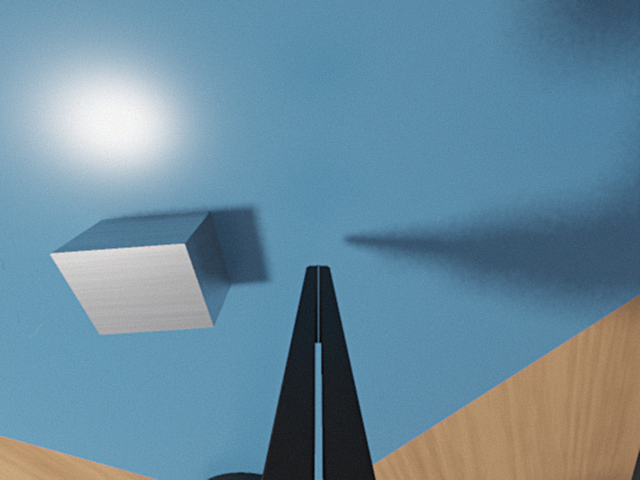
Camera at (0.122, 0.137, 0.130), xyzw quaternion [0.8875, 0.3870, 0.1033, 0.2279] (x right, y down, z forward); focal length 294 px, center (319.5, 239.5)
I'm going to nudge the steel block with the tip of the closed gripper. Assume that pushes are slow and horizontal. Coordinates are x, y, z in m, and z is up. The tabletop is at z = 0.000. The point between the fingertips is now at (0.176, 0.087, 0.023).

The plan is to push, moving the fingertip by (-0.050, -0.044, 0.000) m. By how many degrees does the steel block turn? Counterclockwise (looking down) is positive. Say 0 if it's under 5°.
18

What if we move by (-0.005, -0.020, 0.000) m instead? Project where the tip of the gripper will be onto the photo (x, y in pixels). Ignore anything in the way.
(278, 286)
